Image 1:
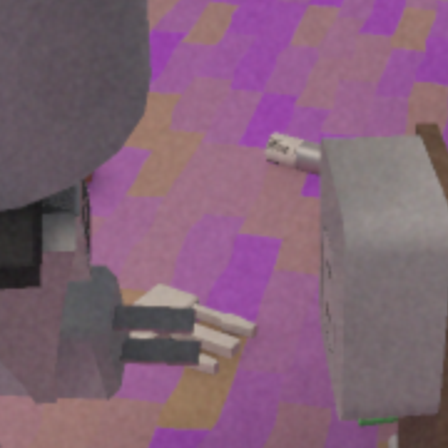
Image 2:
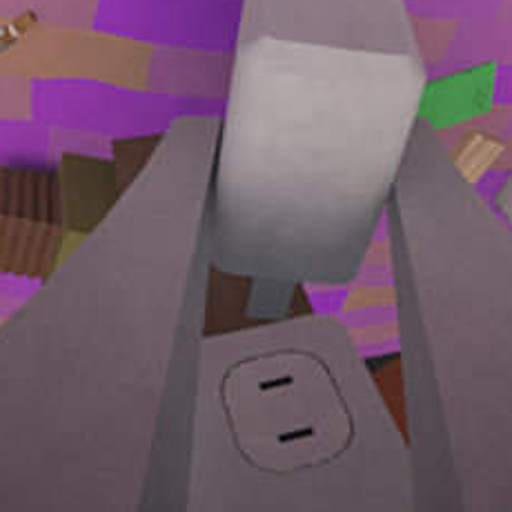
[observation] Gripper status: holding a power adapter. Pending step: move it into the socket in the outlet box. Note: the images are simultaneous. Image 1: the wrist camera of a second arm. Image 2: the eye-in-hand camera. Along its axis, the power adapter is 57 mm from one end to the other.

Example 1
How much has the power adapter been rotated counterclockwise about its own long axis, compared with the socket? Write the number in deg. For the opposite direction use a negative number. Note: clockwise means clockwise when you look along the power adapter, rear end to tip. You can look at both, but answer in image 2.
-18
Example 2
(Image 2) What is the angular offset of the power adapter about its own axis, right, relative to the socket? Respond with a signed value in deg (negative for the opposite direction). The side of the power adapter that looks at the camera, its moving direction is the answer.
-18
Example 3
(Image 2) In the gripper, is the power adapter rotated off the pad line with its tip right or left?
Left
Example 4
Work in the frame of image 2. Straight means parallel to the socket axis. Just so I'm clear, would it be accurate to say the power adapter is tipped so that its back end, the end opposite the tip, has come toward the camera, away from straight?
No
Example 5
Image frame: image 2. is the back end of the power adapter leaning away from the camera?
yes
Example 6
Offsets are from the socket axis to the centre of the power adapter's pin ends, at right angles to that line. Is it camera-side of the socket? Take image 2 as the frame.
No.
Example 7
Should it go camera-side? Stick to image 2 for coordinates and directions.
Yes.
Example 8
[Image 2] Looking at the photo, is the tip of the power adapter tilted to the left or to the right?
To the left.
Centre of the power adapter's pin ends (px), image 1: [197, 337]
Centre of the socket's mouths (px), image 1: [328, 290]
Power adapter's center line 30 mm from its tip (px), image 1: [64, 331]
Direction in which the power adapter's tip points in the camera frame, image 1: [1.00, 0.04, 0.04]
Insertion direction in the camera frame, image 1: [0.98, -0.07, 0.17]
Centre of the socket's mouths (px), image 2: [285, 408]
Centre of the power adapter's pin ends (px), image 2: [266, 287]
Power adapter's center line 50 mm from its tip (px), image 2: [322, 49]
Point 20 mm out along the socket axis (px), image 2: [284, 365]
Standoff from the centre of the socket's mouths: 29.8 mm
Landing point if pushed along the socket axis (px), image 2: [270, 364]
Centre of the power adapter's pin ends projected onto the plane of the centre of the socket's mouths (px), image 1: [327, 329]
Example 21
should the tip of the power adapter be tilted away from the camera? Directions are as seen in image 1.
yes
